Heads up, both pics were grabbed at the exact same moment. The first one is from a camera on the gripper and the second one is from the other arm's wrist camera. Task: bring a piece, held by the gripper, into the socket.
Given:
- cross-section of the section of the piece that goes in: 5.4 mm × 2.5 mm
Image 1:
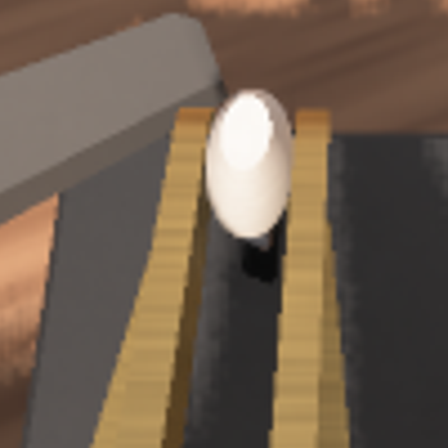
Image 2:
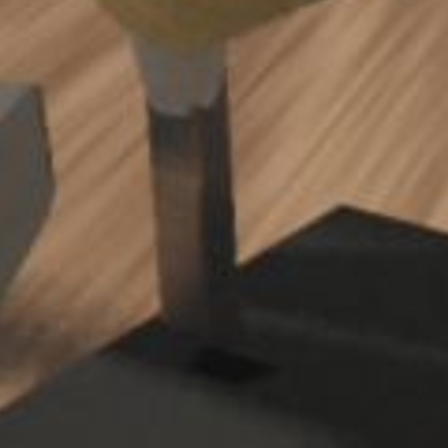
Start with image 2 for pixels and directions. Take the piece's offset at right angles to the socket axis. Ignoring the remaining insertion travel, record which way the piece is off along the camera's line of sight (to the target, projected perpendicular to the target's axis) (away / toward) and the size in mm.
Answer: Away, 1.0 mm

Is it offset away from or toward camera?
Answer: Away

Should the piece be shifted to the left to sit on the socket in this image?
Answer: No

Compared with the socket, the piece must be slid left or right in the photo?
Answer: Right
